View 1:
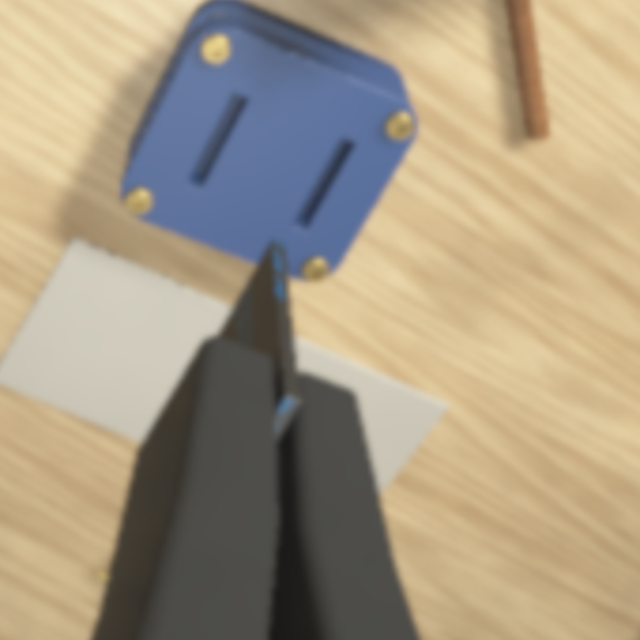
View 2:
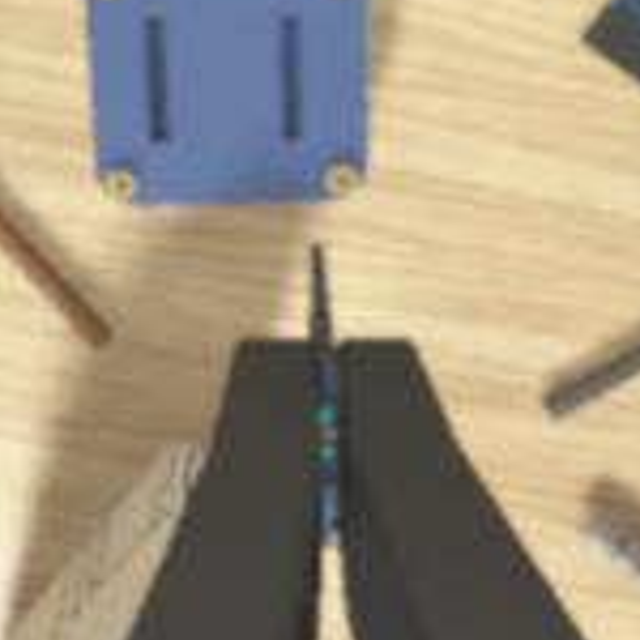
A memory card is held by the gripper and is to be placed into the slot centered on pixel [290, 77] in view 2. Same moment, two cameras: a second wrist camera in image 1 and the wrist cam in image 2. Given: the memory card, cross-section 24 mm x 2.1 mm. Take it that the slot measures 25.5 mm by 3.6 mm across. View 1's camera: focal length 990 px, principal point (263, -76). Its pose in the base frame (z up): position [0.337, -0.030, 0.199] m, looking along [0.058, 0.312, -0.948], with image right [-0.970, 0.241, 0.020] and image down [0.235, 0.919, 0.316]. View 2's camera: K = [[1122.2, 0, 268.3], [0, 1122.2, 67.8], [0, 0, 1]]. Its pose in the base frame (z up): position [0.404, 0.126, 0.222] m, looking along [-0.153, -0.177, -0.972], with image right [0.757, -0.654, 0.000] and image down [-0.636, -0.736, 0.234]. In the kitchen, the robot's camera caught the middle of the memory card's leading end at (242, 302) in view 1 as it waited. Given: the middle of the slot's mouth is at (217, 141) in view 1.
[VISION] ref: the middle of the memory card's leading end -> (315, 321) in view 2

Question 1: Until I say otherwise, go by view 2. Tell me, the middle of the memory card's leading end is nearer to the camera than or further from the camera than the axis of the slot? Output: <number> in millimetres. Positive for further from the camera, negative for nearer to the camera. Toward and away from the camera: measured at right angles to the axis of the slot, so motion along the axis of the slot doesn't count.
17.3
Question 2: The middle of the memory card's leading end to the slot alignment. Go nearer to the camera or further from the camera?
Nearer
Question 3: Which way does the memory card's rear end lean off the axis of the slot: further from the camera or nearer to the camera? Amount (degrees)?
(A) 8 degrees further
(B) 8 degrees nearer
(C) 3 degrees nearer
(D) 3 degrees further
D
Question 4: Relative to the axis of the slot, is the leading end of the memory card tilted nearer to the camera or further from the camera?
Nearer
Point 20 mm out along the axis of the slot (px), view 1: (214, 192)
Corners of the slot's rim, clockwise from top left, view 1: (233, 92), (248, 99), (200, 189), (186, 183)
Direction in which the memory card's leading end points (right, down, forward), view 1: [-0.04, -0.28, 0.96]
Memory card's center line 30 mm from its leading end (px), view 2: (326, 449)
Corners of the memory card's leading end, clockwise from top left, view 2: (308, 243), (324, 243), (321, 396), (307, 396)
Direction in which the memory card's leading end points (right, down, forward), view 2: [0.00, -0.28, 0.96]
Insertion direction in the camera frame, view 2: [0.00, -0.23, 0.97]
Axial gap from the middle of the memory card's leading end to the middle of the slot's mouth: 73.4 mm
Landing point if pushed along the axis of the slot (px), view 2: (301, 158)
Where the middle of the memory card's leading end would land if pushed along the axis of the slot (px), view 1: (242, 76)
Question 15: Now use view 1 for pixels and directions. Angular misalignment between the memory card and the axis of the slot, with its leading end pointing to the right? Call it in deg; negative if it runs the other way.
-1
